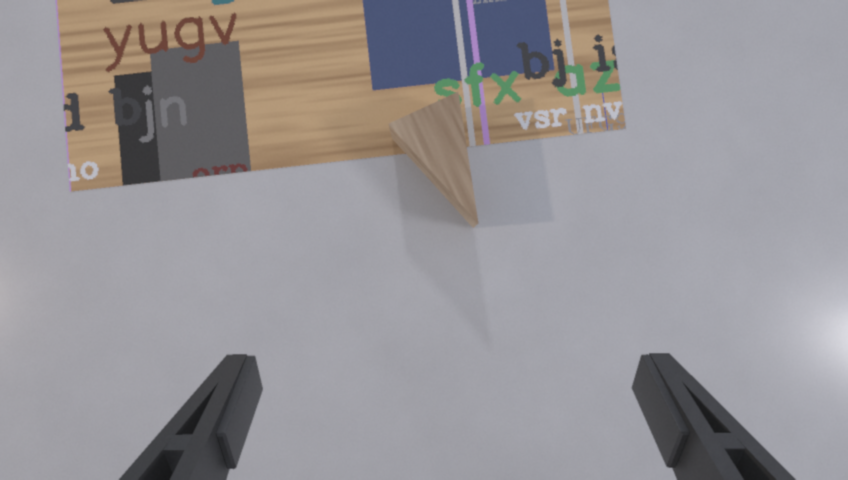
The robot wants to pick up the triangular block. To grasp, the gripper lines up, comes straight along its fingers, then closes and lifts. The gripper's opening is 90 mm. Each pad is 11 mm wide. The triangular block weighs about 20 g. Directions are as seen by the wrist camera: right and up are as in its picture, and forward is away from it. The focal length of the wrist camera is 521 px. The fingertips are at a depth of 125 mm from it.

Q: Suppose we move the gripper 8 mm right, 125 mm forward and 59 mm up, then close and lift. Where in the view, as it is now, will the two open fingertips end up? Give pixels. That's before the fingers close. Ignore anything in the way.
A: (359, 183) and (546, 182)

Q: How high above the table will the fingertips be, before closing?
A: 30 mm

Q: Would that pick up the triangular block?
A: No.
